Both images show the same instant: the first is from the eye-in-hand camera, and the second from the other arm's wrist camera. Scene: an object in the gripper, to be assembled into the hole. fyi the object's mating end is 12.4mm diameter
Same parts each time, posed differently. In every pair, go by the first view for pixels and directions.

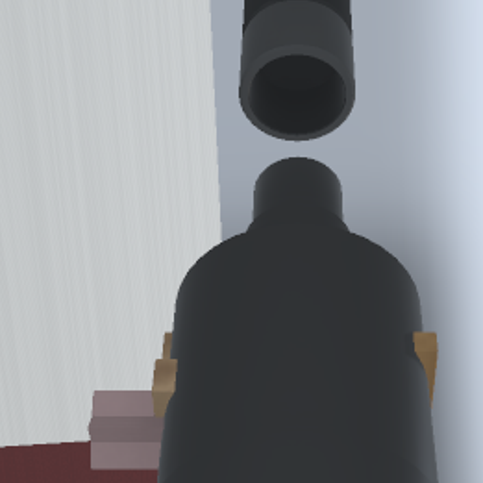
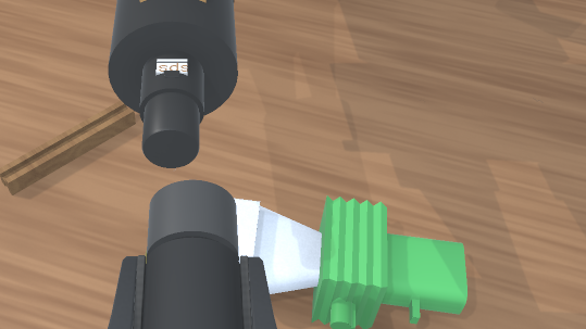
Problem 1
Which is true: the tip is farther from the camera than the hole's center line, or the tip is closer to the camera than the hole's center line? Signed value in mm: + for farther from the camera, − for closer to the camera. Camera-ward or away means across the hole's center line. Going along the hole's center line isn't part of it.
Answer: 5

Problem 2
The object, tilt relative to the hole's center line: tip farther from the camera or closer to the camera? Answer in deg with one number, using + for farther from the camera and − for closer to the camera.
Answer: 0

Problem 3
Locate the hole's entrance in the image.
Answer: (297, 96)

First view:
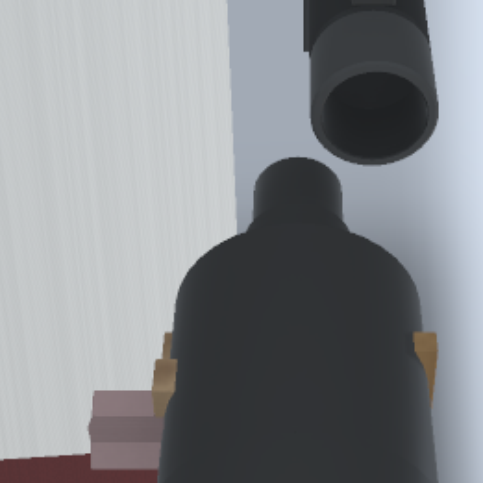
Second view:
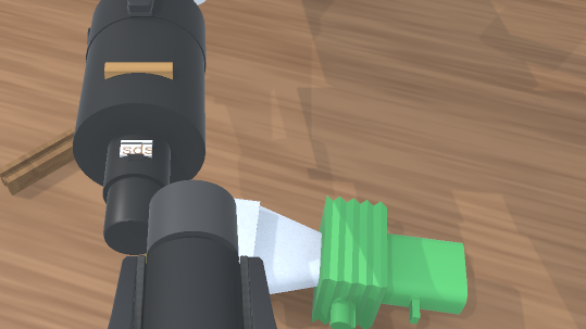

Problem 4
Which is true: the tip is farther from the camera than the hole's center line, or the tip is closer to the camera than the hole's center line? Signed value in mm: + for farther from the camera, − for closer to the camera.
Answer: 12

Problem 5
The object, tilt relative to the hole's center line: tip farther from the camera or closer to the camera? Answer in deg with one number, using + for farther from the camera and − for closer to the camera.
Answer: 0

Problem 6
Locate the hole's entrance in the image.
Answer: (374, 116)
